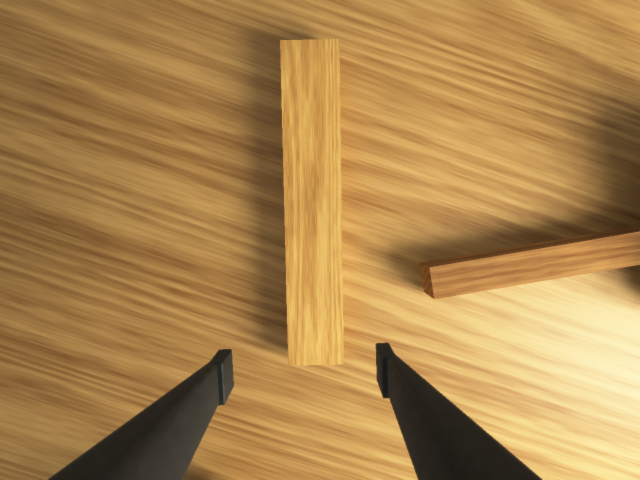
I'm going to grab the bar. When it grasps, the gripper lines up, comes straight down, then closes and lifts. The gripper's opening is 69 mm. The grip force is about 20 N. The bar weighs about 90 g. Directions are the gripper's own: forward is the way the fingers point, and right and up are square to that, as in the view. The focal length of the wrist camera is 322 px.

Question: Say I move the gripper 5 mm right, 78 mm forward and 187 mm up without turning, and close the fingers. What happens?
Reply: It's held firmly, and lifts cleanly.

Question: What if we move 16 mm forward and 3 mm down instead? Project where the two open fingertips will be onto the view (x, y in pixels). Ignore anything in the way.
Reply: [241, 359] and [370, 354]

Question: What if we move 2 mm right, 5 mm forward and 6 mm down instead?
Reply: [240, 375] and [378, 369]
